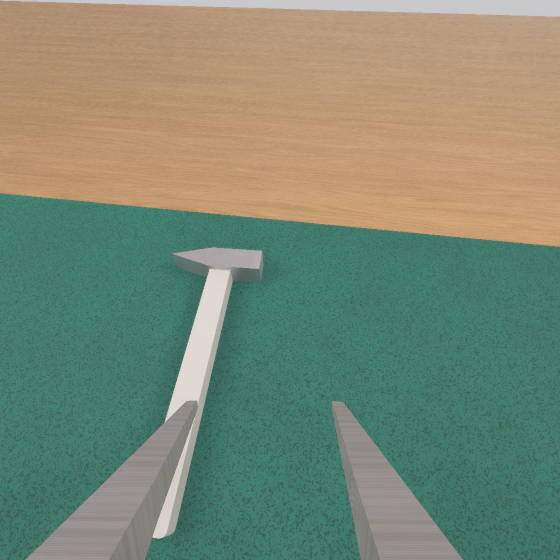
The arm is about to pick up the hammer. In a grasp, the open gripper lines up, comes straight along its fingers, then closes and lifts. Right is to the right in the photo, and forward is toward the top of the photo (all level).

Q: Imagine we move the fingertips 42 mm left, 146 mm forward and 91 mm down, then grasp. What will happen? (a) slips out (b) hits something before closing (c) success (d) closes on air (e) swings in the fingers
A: c

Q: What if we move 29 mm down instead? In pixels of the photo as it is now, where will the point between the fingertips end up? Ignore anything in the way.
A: (267, 416)

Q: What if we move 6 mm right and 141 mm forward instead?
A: (277, 213)
